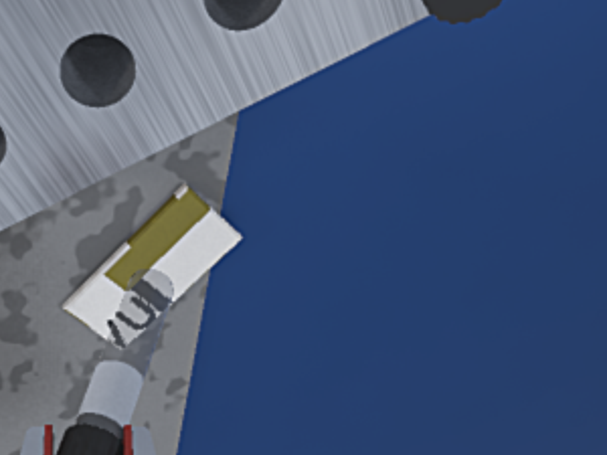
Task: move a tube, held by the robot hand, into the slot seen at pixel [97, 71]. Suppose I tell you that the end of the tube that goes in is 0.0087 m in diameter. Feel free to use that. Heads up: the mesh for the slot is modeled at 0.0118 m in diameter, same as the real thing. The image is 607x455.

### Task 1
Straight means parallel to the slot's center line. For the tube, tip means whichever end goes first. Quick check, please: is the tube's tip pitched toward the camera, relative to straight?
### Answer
Yes

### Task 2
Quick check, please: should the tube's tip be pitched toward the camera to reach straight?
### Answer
No

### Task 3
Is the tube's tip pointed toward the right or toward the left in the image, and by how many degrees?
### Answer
Toward the right, 19°

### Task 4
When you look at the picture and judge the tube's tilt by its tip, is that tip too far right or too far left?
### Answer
The tip is too far right.

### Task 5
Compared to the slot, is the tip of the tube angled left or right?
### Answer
Right.

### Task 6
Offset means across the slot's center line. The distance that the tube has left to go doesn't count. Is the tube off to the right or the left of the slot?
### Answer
It's off to the right.

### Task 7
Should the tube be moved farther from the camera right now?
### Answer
No
